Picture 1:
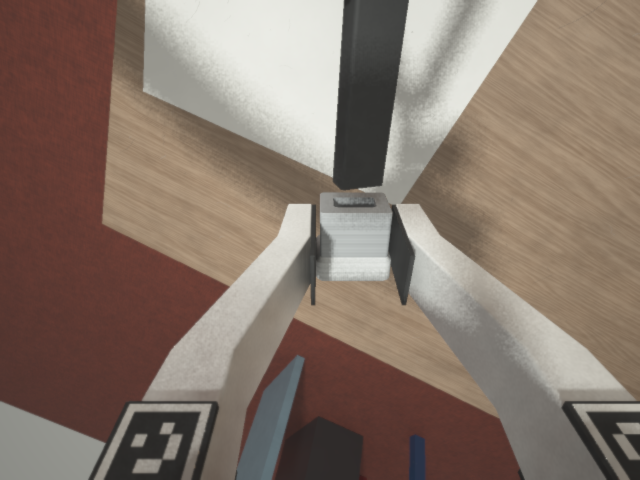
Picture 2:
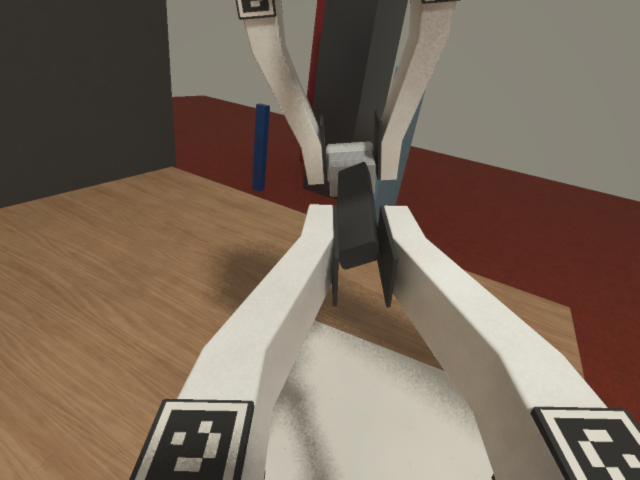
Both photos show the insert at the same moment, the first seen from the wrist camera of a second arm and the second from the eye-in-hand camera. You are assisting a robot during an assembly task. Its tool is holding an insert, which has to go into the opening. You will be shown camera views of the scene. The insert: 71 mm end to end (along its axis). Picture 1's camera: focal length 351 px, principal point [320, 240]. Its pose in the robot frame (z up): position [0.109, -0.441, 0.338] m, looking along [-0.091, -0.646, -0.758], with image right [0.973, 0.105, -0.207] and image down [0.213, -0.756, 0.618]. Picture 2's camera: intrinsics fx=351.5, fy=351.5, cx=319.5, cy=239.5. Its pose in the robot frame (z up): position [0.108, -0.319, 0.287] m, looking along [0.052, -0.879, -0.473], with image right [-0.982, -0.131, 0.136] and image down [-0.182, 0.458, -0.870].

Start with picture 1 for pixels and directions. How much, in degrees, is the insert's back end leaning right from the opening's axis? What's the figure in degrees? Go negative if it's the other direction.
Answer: 2
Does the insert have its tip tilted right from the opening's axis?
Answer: no
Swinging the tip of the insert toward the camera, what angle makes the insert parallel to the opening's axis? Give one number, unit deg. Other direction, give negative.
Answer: 2
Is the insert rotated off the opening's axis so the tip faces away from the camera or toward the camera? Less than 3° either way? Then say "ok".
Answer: ok
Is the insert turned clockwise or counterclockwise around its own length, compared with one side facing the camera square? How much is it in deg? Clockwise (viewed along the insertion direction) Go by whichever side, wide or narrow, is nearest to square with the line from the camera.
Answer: counterclockwise, 28°
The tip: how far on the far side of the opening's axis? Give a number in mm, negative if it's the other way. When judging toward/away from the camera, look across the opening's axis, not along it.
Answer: -11
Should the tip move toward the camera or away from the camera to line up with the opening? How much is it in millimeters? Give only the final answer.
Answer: away, 11 mm
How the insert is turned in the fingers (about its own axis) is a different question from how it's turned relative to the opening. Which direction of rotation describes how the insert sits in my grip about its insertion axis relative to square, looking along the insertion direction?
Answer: Counterclockwise
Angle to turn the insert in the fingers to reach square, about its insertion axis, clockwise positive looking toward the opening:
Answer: +25°
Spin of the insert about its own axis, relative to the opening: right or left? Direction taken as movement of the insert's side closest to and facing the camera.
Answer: right
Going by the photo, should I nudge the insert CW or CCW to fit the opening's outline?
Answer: Nudge it 20° CW.
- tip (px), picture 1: [357, 183]
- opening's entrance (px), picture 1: [354, 202]
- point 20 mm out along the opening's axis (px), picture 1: [357, 150]
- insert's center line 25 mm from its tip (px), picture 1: [365, 106]
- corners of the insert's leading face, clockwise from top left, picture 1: [331, 180], [371, 176], [383, 185], [341, 190]
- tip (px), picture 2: [354, 173]
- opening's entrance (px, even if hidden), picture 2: [352, 181]
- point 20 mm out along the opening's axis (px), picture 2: [354, 198]
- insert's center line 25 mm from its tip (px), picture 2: [355, 196]
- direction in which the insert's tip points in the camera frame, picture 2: [0.06, -0.58, 0.81]
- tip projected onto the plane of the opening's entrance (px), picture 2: [352, 163]
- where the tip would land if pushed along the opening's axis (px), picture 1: [355, 214]
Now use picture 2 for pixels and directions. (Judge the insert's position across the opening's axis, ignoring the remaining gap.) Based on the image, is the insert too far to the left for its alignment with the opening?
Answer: No
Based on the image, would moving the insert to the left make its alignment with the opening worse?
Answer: No
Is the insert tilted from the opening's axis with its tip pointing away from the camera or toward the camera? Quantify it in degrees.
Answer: away, 2°
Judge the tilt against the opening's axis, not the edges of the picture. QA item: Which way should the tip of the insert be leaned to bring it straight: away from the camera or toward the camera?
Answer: The tip should be leaned 2° toward the camera.
